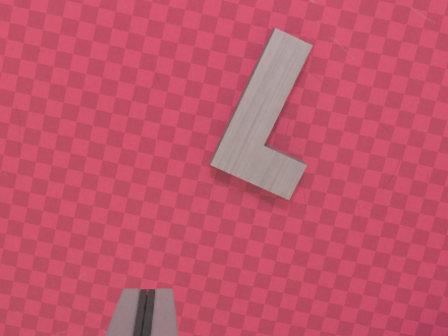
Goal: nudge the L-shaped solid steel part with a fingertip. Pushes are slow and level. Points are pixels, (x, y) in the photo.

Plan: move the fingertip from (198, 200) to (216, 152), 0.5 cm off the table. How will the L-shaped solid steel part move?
It slides, and turns clockwise by about 10° (seen from above).
